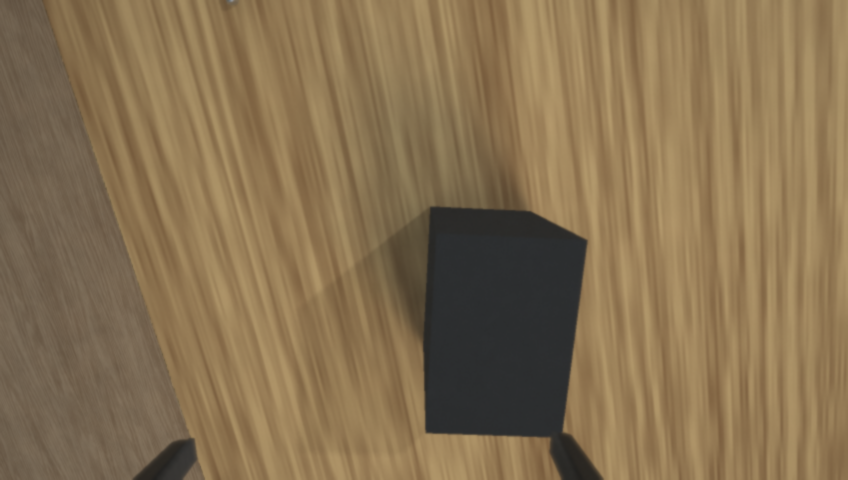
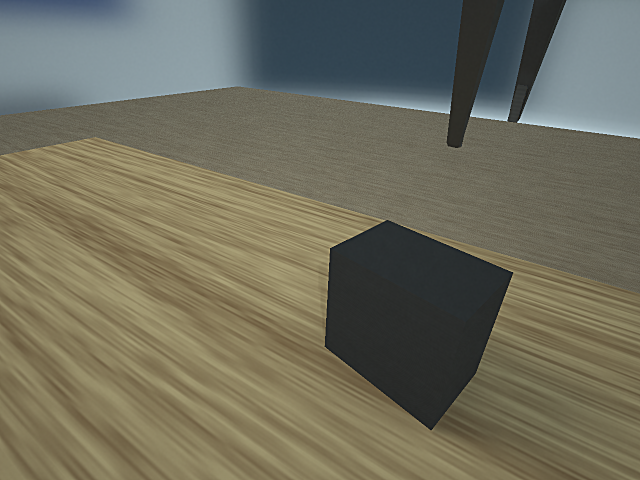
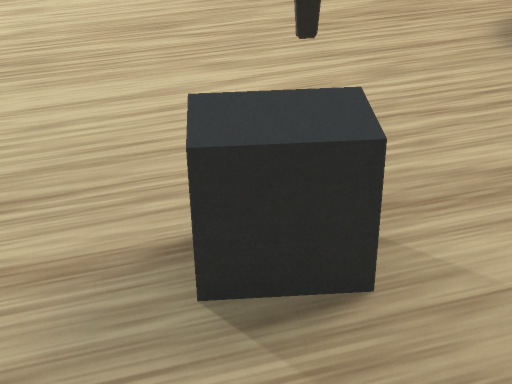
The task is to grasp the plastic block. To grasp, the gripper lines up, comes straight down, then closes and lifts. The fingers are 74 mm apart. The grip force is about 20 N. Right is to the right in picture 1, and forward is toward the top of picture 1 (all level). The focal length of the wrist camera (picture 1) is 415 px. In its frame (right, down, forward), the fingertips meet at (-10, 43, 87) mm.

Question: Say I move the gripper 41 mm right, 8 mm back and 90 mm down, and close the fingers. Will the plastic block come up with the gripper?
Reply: Yes

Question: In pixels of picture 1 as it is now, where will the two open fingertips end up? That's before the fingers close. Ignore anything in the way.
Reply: (406, 316) and (579, 313)
